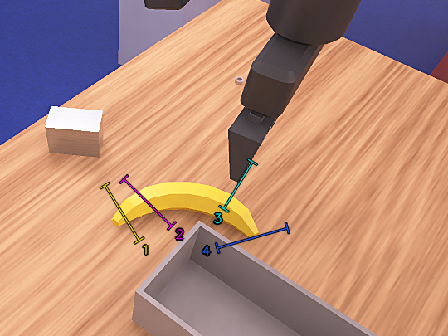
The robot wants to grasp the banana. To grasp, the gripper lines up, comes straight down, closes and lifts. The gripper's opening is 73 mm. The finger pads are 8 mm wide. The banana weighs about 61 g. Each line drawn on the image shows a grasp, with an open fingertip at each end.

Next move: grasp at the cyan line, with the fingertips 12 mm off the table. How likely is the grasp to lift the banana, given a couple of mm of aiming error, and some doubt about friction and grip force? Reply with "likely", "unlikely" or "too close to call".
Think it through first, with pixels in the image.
Open fingertips: (223, 208) and (252, 162)
Way in: a finger hits the banana at (221, 201).
Answer: unlikely
